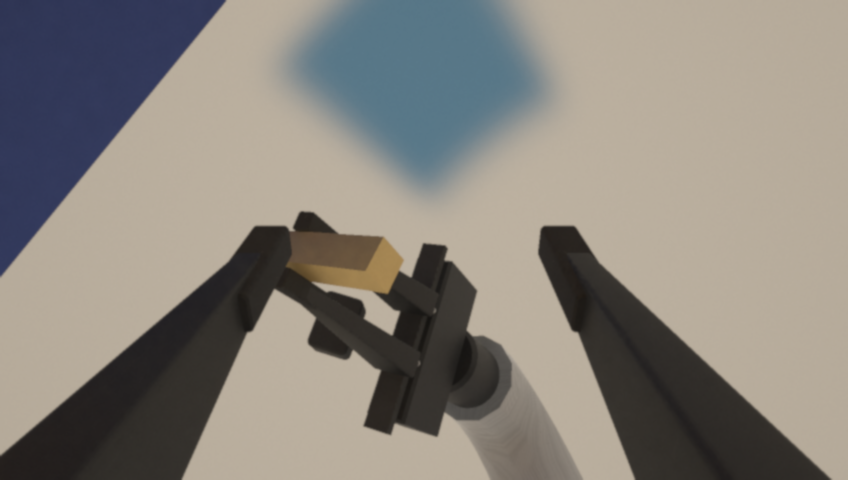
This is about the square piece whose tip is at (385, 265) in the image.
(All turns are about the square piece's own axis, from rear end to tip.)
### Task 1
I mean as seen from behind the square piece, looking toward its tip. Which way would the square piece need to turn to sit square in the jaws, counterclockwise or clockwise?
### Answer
Clockwise
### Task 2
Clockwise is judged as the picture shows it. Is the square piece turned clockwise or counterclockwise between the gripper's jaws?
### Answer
Clockwise
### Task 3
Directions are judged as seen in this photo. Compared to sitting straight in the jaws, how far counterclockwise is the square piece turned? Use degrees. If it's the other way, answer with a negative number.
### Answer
-9
